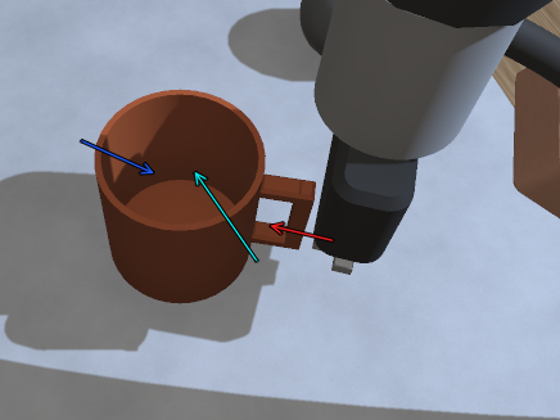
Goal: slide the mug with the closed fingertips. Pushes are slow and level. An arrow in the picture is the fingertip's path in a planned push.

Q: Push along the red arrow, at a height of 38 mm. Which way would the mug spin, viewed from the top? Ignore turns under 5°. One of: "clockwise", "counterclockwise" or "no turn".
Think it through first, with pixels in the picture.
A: The push goes from (332, 240) to (271, 226).
In the picture, it goes mostly left.
The center of mass is at (189, 208).
The push's line passes through the center of mass.
Pushing left, through the center of mass, slides it with almost no turn.
Answer: no turn
